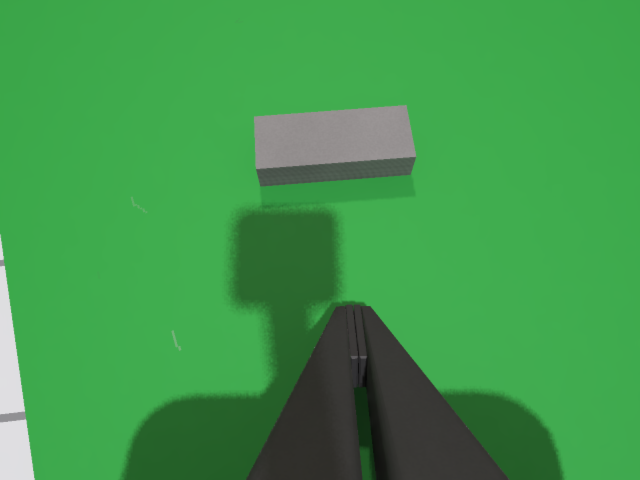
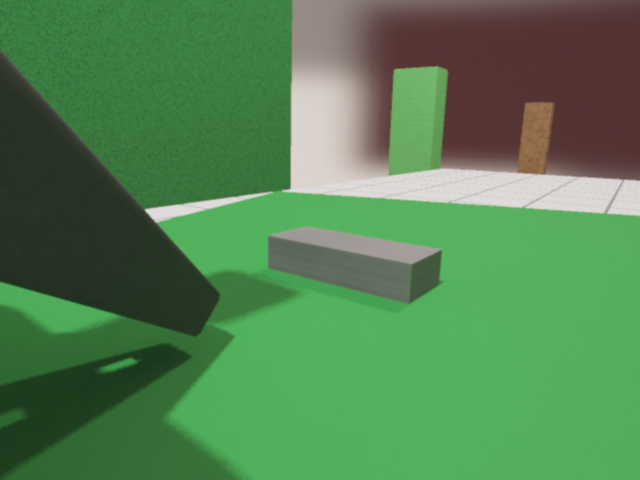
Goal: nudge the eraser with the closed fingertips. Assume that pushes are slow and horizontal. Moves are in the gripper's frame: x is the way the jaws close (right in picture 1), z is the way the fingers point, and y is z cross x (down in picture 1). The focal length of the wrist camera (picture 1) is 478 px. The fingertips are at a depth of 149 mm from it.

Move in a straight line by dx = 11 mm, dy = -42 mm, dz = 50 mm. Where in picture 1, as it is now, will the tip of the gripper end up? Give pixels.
(376, 143)

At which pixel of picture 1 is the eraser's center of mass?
(333, 146)

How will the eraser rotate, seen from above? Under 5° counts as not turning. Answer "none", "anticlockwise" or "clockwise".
anticlockwise
